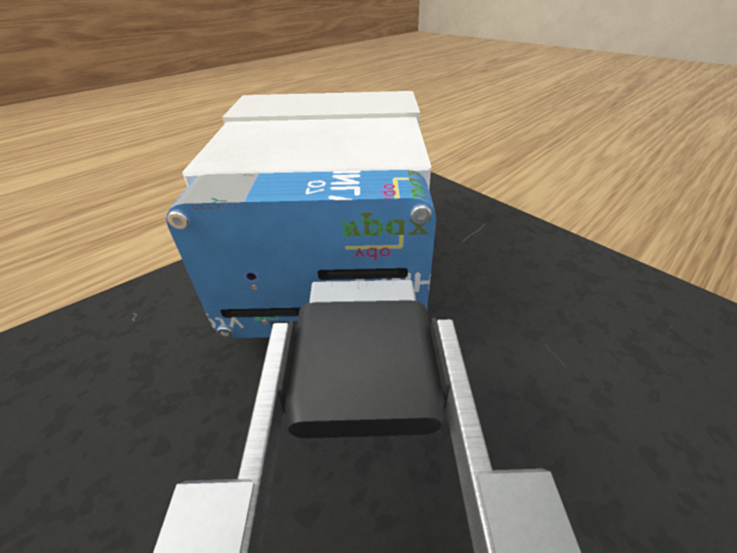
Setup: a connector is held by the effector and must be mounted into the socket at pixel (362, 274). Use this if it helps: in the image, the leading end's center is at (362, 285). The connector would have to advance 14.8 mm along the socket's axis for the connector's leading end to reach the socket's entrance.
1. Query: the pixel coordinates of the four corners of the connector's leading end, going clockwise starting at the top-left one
(311, 281), (412, 279), (411, 289), (313, 291)
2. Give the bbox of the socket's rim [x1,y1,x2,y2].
[316, 267, 408, 280]
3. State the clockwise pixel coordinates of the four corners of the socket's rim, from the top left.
(316, 269), (408, 267), (407, 278), (318, 280)
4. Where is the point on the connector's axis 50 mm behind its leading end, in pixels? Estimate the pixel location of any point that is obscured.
(365, 426)
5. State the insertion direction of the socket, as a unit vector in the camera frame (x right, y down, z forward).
[-0.01, -0.64, 0.77]
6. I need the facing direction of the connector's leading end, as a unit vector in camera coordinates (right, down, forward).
[-0.03, -0.65, 0.76]
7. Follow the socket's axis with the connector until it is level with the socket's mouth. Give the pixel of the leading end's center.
(363, 259)
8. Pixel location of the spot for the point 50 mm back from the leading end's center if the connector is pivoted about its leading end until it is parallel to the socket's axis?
(360, 426)
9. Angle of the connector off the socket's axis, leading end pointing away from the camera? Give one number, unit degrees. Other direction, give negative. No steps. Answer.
0
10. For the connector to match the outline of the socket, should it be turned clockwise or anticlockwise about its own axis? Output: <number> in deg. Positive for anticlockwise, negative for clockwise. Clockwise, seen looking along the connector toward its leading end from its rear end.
+1
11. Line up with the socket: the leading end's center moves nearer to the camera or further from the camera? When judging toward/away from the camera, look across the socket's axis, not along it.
Further
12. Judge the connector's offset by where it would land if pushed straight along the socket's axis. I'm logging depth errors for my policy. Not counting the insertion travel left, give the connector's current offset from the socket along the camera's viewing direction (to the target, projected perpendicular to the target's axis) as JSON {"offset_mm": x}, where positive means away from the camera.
{"offset_mm": -7.3}
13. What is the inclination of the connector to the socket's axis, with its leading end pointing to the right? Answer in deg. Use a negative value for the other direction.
-1
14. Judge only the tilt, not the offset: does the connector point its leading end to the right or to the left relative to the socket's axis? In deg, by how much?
Left, 1°
